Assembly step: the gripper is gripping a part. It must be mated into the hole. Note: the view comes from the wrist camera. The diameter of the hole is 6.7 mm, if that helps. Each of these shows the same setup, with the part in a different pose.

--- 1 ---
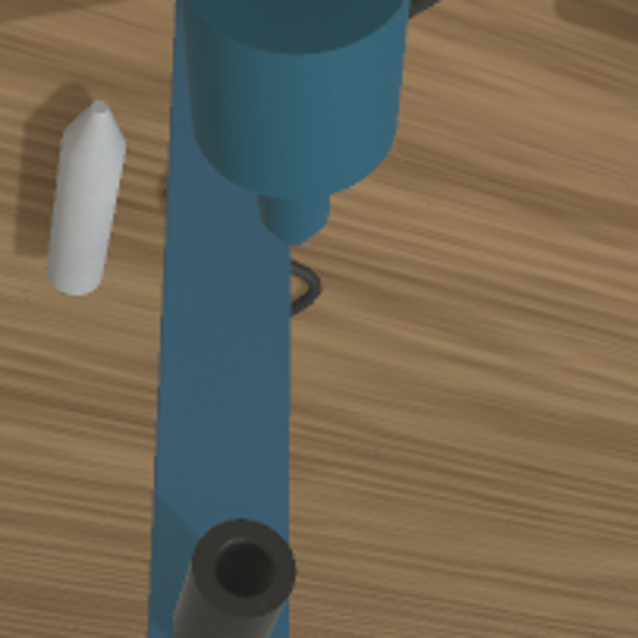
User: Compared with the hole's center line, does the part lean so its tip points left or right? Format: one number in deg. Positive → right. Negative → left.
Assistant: 10

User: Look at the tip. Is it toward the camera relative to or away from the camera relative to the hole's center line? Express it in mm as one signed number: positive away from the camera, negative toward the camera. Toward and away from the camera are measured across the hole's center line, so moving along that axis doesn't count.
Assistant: 16

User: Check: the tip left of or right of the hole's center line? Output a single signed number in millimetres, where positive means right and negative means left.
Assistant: -7

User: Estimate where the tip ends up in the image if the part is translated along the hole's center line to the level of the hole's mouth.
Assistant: (231, 430)

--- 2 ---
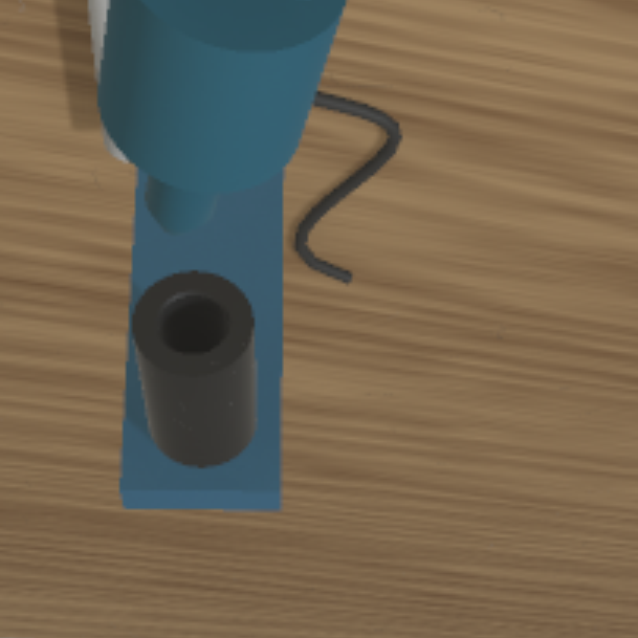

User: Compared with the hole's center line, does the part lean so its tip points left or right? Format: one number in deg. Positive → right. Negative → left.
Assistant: -11

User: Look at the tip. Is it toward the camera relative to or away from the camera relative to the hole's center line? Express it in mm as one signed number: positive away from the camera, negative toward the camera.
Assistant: 4

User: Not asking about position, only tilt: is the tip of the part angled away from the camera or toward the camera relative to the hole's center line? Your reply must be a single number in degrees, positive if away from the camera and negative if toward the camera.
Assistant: 1

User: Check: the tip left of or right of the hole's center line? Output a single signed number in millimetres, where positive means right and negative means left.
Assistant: -1

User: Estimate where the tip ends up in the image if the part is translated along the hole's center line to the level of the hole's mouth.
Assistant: (182, 290)

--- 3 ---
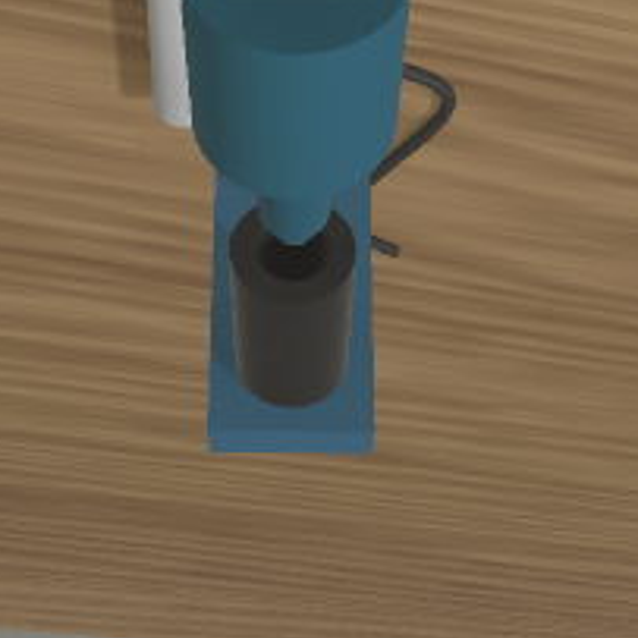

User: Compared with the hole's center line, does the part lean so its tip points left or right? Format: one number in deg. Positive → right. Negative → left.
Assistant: 0

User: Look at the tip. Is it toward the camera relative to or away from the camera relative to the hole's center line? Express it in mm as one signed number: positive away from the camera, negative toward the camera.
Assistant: 0

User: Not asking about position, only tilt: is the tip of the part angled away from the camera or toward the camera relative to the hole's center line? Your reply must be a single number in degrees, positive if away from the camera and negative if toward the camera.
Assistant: 0

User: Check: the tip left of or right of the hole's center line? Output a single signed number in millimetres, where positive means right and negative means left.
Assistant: 0

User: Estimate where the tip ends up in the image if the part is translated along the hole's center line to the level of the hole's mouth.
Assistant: (293, 249)

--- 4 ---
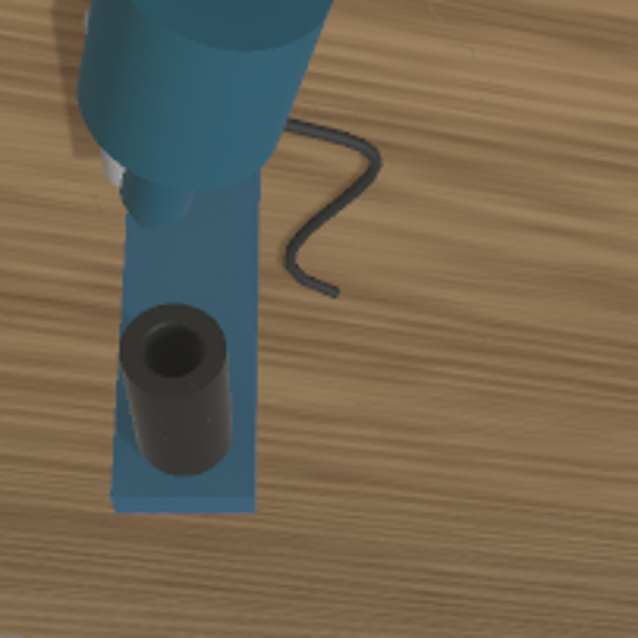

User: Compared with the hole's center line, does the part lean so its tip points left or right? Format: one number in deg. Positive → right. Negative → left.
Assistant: -14

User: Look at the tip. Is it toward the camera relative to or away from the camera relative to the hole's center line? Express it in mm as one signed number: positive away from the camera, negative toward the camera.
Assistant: -4

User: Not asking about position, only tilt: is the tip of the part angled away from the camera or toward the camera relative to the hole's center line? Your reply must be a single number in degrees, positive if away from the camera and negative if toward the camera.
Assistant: 3

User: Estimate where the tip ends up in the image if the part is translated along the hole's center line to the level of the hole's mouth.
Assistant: (173, 378)

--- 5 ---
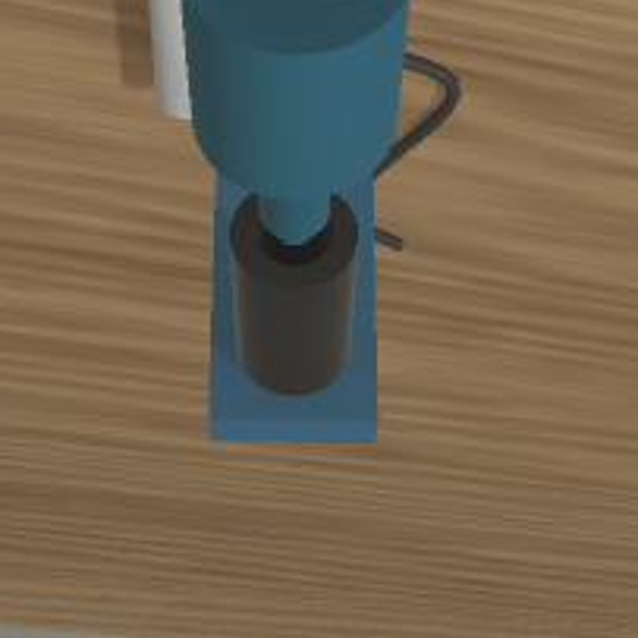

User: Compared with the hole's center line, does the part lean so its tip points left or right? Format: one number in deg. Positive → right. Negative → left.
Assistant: 0

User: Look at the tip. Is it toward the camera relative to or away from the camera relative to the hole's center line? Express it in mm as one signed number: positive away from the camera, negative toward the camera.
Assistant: 0

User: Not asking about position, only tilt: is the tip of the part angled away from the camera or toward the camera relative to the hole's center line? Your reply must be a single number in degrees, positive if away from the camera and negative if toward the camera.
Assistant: 0

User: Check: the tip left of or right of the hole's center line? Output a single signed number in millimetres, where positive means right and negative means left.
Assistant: 0

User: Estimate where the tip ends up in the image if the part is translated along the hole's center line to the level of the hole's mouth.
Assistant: (294, 233)
